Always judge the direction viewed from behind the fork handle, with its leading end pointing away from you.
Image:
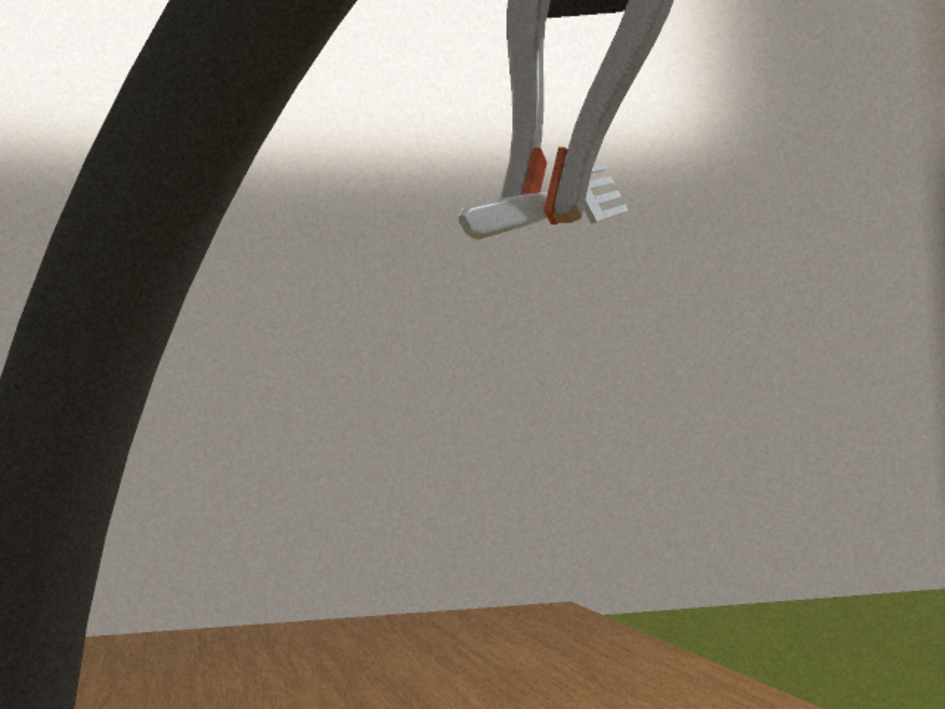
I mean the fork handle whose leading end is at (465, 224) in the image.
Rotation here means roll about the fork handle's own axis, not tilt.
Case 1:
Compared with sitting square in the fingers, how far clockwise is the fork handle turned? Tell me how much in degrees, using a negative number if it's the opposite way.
28
